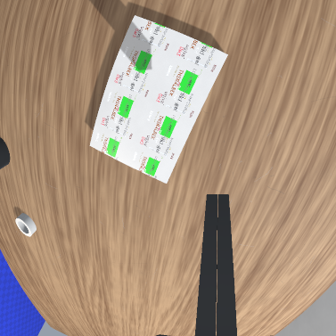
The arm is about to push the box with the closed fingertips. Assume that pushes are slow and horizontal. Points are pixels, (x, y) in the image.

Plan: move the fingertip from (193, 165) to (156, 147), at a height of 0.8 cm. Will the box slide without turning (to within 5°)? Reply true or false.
false
